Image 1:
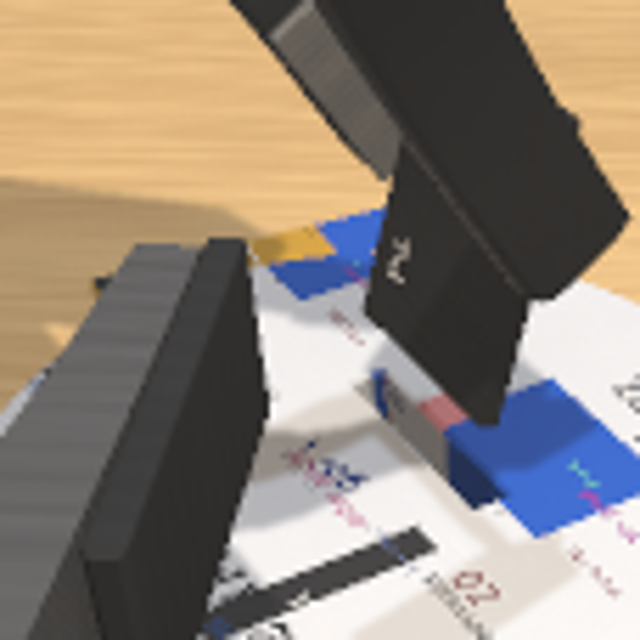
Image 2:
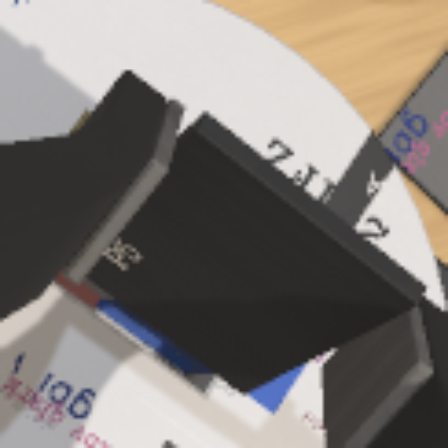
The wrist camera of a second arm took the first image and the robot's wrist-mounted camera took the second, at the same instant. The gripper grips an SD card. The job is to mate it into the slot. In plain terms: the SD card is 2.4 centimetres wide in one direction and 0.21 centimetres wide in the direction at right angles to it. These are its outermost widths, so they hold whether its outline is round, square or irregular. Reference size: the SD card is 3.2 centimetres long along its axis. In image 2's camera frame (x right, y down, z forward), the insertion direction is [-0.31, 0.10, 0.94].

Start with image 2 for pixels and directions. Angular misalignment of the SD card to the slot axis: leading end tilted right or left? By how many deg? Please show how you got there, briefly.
Leading end at (153, 317)
30 mm back along its center line: (303, 217)
If it were straight, that would be at (246, 301)
The difference has a component of 62.2 px right
At about 11.51 px/mm, that's 62.2 / 11.51 = 5.4 mm
Its tail end leans asin(5.4 / 30) = 10° that way, so its leading end points left
=> Left, 10°
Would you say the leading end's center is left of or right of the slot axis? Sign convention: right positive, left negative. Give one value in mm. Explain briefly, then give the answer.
Leading end at (153, 317), slot at (118, 306)
Gap along the axis ≈ 9.9 mm
Pushed straight in, it lands at (129, 321)
Its miss has a component of 10.8 px right
Scale that way ≈ 9.28 px/mm
Offset = 10.8 / 9.28 = 1.2 mm
=> 1.2
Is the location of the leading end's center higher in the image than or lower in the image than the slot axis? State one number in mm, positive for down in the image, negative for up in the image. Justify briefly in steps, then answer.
Leading end at (153, 317), slot at (118, 306)
Gap along the axis ≈ 9.9 mm
Pushed straight in, it lands at (129, 321)
Its miss has a component of 14.6 px down in the image
Scale that way ≈ 9.59 px/mm
Offset = 14.6 / 9.59 = 1.5 mm
=> 1.5
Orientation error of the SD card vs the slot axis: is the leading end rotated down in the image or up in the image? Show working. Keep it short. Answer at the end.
Leading end at (153, 317)
30 mm back along its center line: (303, 217)
If it were straight, that would be at (246, 301)
The difference has a component of 87.5 px up in the image
At about 12.23 px/mm, that's 87.5 / 12.23 = 7.2 mm
Its tail end leans asin(7.2 / 30) = 14° that way, so its leading end points down in the image
=> Down
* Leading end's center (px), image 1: (426, 368)
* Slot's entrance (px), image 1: (426, 435)
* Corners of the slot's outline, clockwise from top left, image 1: (352, 381), (383, 370), (507, 493), (474, 506)
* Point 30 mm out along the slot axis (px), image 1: (412, 182)
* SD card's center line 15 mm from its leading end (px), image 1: (460, 233)
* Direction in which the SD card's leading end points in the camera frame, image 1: [-0.27, 0.83, 0.48]
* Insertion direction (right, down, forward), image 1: [-0.02, 0.77, 0.64]
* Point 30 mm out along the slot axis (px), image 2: (198, 289)
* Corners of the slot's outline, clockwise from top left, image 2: (30, 217), (225, 362), (205, 393), (8, 248)
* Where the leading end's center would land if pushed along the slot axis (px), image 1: (430, 446)
